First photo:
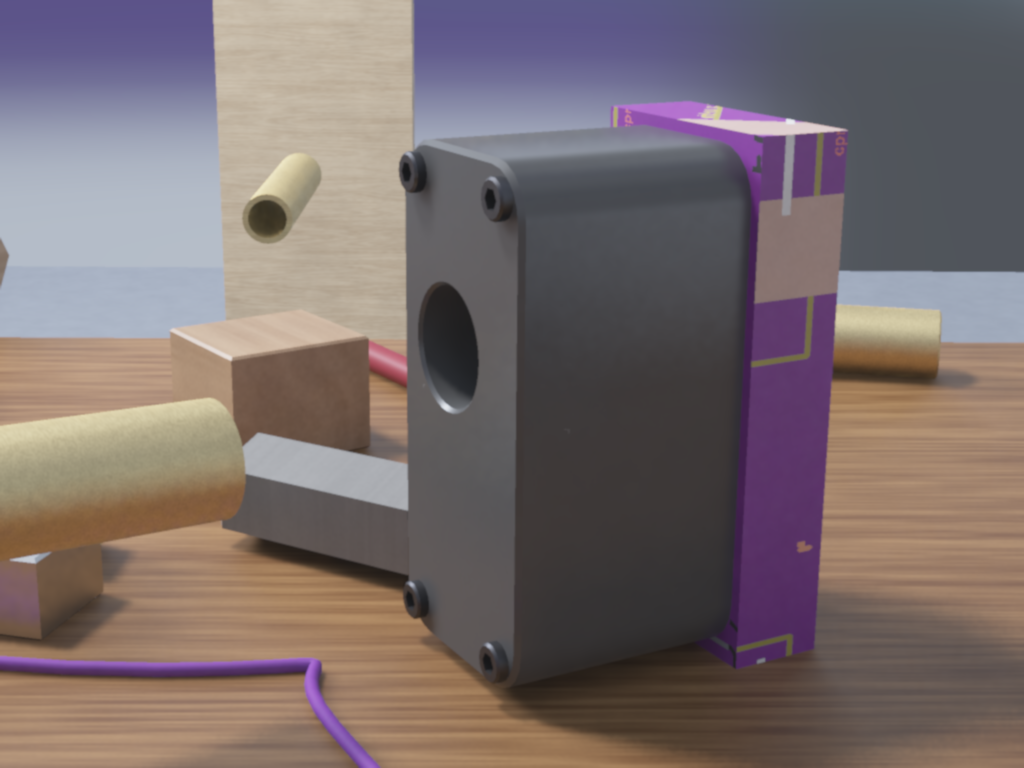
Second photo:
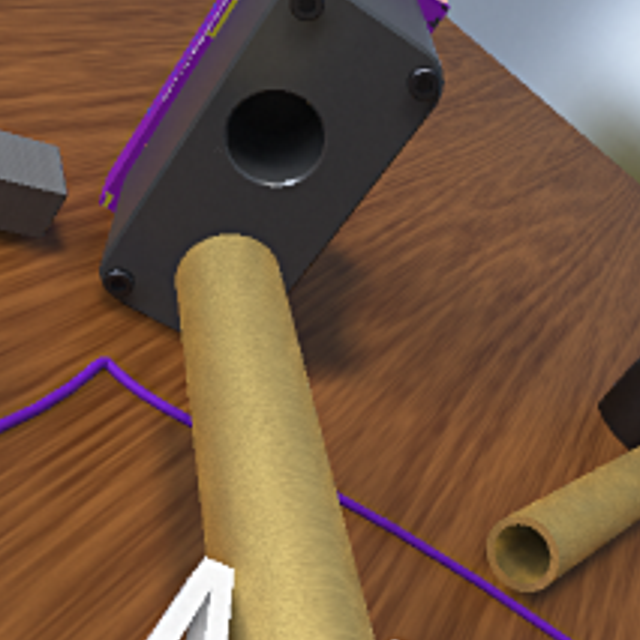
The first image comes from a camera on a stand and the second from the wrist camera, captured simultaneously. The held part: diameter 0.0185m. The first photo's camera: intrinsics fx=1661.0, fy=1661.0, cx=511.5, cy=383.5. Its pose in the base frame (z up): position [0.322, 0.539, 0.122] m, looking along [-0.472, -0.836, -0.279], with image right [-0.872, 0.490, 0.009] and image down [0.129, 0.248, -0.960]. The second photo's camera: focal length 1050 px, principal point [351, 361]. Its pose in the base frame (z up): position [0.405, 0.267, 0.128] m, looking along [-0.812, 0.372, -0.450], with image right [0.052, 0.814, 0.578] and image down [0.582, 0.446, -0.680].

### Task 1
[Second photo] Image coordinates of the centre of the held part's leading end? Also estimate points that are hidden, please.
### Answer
[228, 279]
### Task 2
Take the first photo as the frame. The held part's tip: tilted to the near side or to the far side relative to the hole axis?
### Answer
Far side
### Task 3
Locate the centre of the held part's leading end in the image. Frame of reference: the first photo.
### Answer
[215, 459]
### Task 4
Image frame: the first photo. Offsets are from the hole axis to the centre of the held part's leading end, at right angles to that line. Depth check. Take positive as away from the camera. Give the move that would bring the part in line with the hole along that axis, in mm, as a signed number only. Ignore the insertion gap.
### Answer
-5.2
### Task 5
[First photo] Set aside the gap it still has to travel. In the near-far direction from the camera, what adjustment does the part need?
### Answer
Move it nearer the camera.
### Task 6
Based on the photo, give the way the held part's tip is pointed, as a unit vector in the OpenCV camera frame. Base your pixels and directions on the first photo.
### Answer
[0.80, -0.12, 0.59]
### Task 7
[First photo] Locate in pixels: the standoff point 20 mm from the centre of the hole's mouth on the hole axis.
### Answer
[330, 363]
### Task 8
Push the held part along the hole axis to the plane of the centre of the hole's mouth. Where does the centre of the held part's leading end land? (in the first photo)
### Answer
[443, 423]
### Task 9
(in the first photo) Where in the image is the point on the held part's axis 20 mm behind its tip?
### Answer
[89, 479]
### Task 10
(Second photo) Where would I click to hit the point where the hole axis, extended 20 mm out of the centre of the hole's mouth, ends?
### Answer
[274, 182]
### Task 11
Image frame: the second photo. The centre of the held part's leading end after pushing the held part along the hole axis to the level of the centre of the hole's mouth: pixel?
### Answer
[236, 184]
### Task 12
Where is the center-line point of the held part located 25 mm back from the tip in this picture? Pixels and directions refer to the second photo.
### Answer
[244, 364]
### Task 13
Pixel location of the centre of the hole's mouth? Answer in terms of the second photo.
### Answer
[275, 139]
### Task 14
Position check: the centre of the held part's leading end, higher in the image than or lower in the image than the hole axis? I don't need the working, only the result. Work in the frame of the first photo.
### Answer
Lower
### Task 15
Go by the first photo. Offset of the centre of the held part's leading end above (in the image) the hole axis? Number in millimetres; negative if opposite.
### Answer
-11.8
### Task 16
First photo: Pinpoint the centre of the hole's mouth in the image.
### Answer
[447, 347]
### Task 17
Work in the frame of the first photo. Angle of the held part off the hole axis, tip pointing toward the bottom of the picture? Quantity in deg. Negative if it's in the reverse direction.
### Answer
0
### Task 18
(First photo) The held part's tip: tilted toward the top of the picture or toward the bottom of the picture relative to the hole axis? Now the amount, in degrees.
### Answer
0°
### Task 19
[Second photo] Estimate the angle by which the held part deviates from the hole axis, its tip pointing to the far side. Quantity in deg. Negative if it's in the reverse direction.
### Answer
-2
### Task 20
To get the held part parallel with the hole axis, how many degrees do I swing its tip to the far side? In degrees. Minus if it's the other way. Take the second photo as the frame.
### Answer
+2
